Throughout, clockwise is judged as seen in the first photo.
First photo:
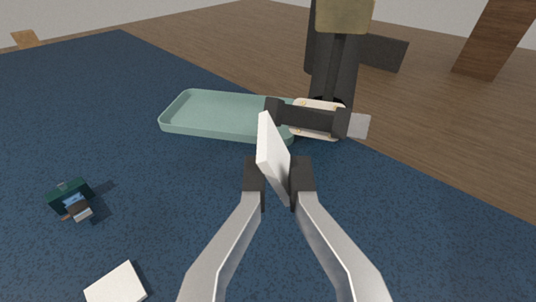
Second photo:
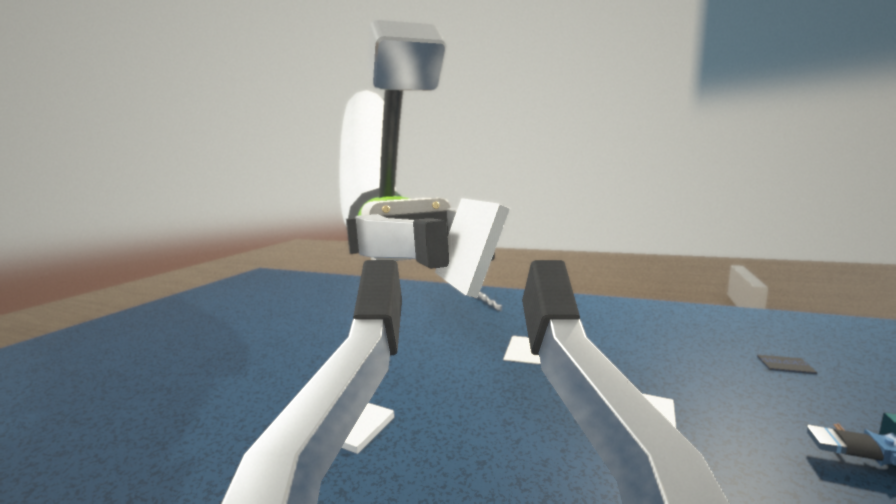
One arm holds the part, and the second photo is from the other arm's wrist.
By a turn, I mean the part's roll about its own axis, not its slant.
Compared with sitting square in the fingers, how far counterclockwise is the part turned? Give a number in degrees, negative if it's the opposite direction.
24
